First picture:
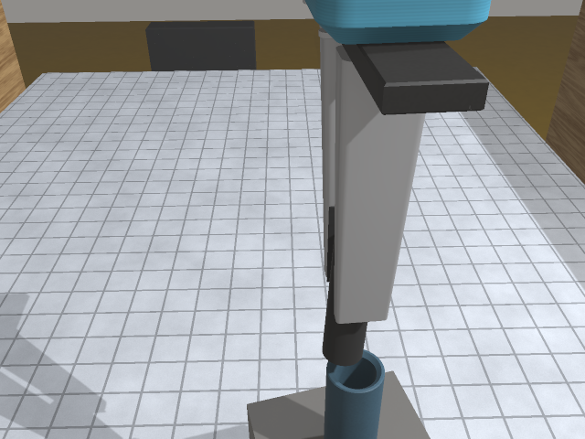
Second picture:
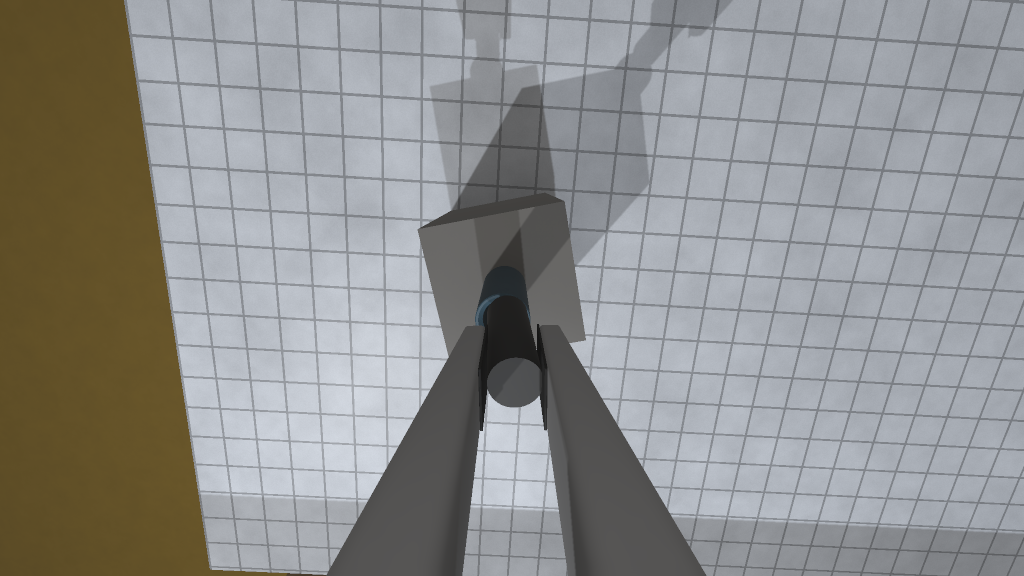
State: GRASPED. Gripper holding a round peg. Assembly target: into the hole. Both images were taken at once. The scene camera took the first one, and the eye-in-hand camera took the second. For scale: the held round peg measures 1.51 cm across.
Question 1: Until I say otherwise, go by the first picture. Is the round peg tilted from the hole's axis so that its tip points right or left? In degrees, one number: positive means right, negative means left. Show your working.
Tip at x=342, y=351
10 mm back along its center line: x=345, y=330
If it were straight, that would be at x=343, y=331
The difference has a component of 1.5 px right
At about 2.79 px/mm, that's 1.5 / 2.79 = 0.5 mm
Its tail end leans asin(0.5 / 10) = 3° that way, so its tip points left
Final answer: -3

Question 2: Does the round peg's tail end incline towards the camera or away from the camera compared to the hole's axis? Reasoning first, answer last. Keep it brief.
Tip at x=342, y=351
10 mm back along its center line: x=345, y=330
If it were straight, that would be at x=343, y=331
The difference has a component of 1.3 px away from the camera
At about 1.99 px/mm, that's 1.3 / 1.99 = 0.7 mm
Its tail end leans asin(0.7 / 10) = 4° that way, so its tip points towards the camera
Final answer: away

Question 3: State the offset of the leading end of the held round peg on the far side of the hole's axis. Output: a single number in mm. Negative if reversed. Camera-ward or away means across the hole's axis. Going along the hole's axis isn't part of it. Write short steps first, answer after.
The first picture: tip at x=342, y=351, hole at x=355, y=368
The second picture: tip at x=507, y=314, hole at x=502, y=320
Let g be the gap along the axis, d the offset away from the first picture's camera, and s the offset to the right in the first picture
s ≈ -5.4 mm
In the first picture it looks 5.7 mm out along the axis: 0.67 g + 0.75 d + 0.01 s = 5.7
In the second picture it looks 1.5 mm across the axis (right is positive): 0.99 d - 0.16 s = 1.5
Solving: g = 7.9 mm, d = 0.6 mm
Final answer: 0.6

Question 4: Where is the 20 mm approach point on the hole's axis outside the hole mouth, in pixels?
x=358, y=330

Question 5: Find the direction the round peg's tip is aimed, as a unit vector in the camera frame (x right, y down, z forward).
[-0.05, 0.86, 0.50]

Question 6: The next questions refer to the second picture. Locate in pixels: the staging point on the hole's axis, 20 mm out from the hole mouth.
x=501, y=339

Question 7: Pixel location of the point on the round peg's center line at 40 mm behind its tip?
x=513, y=367

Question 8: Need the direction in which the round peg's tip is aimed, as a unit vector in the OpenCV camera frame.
[-0.06, -0.32, 0.95]

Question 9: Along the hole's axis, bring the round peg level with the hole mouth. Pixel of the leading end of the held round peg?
x=507, y=308

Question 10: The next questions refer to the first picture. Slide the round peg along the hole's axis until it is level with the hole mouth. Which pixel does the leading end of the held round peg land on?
x=341, y=366
